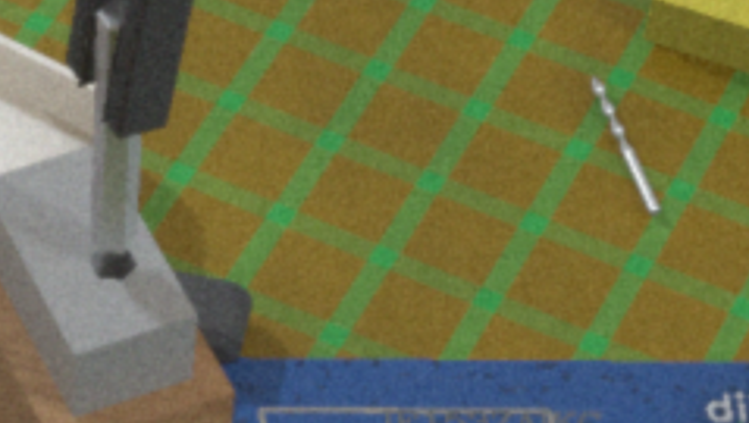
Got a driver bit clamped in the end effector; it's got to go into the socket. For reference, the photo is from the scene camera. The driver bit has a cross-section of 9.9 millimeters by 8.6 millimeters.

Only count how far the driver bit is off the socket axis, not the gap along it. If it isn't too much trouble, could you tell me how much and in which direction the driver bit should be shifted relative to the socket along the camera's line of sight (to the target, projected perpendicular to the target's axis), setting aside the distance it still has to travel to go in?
1.4 mm toward the camera
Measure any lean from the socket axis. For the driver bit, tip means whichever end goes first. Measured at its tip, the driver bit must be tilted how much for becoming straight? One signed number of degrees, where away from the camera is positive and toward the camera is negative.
+2°
